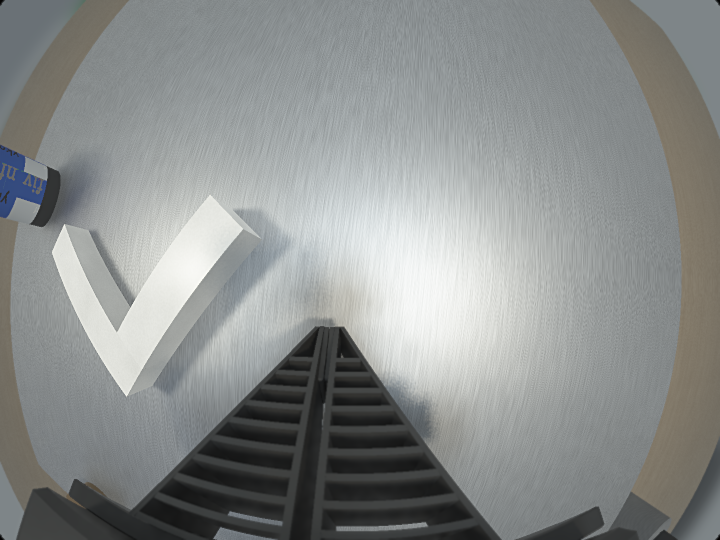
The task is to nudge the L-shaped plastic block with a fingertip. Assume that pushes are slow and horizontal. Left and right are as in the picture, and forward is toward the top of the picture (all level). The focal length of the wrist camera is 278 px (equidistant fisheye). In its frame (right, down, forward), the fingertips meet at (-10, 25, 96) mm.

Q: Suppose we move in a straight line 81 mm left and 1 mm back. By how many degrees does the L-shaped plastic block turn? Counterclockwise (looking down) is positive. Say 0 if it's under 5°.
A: 0

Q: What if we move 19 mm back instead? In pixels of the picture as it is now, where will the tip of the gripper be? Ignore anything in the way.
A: (331, 389)

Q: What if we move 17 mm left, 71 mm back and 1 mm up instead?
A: (296, 493)
